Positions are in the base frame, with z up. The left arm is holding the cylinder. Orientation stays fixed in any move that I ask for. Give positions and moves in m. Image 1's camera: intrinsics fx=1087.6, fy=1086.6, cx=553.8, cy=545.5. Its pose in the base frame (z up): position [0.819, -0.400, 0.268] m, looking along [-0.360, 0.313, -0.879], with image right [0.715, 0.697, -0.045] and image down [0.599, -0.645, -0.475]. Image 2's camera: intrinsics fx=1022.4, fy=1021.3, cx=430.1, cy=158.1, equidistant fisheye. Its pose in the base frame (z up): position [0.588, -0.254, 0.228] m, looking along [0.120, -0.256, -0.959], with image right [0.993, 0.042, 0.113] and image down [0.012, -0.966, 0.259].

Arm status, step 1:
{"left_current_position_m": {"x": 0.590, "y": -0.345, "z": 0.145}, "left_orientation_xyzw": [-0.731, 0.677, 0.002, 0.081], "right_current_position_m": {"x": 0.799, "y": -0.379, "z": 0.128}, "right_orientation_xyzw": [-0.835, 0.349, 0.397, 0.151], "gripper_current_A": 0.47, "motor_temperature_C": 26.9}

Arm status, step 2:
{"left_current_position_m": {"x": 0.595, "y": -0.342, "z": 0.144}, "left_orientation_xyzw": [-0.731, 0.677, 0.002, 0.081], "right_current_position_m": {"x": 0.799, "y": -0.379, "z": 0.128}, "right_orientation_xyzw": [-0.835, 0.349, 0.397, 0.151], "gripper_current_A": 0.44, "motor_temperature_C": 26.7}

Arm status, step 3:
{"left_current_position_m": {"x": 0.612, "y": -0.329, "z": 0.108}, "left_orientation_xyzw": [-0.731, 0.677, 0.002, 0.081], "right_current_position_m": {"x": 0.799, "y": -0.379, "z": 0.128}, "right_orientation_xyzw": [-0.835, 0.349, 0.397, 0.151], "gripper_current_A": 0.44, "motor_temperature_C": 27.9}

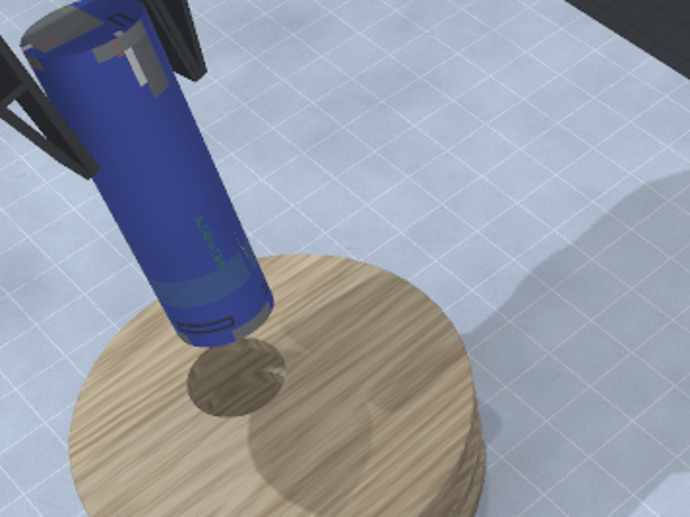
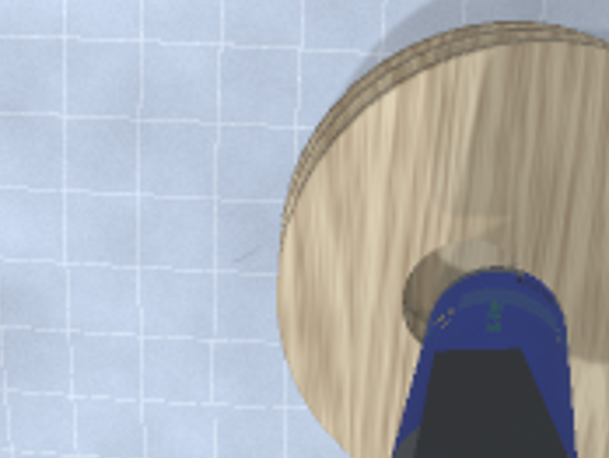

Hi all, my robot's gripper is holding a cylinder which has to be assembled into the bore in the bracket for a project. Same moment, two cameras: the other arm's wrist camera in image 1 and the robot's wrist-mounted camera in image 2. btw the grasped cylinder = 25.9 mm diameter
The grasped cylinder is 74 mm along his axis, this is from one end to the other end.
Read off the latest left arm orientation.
[-0.731, 0.677, 0.002, 0.081]
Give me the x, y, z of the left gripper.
{"x": 0.612, "y": -0.329, "z": 0.108}
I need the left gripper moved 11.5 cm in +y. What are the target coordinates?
{"x": 0.612, "y": -0.214, "z": 0.108}
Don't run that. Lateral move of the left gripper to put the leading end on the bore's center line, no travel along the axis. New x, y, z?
{"x": 0.610, "y": -0.333, "z": 0.108}
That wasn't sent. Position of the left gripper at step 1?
{"x": 0.590, "y": -0.345, "z": 0.145}
